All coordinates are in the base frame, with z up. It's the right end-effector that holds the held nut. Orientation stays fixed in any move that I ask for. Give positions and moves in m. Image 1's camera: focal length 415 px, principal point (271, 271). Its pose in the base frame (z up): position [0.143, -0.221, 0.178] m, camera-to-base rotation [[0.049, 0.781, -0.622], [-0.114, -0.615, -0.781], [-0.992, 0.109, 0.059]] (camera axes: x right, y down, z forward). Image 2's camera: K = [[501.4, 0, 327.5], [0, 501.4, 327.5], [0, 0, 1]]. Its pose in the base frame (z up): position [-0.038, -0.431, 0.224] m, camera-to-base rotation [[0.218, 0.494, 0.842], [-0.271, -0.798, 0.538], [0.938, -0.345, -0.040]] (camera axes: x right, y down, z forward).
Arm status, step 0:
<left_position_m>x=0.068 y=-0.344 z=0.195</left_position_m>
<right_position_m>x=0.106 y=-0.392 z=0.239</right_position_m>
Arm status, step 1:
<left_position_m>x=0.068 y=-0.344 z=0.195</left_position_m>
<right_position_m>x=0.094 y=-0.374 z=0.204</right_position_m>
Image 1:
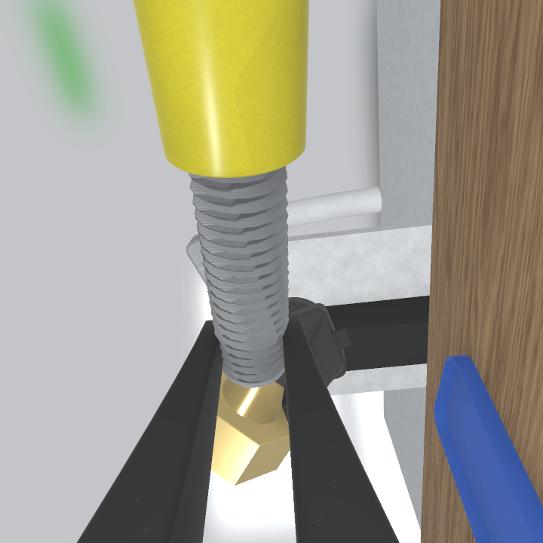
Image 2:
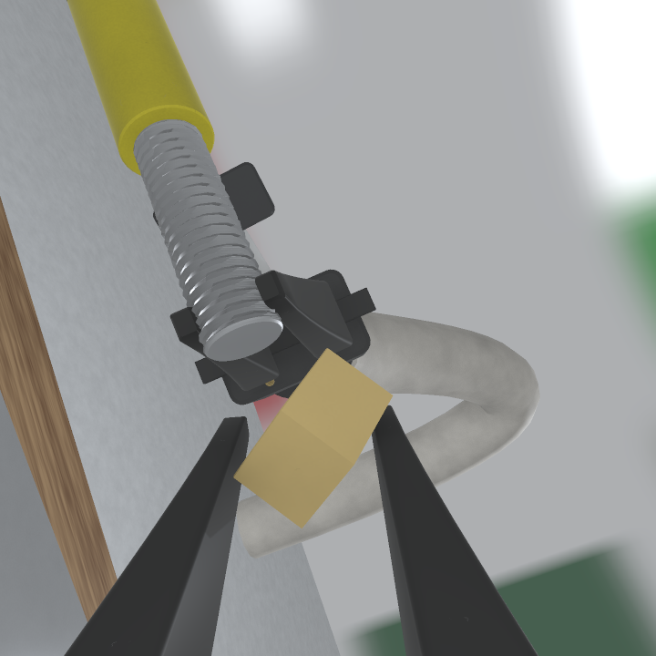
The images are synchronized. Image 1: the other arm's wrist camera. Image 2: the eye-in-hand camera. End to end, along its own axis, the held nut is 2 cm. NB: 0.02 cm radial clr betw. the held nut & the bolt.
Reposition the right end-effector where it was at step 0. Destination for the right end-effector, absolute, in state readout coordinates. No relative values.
x=0.106 y=-0.392 z=0.239
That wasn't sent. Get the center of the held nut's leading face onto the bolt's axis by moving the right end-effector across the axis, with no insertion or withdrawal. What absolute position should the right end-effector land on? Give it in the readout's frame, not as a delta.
x=0.094 y=-0.374 z=0.202
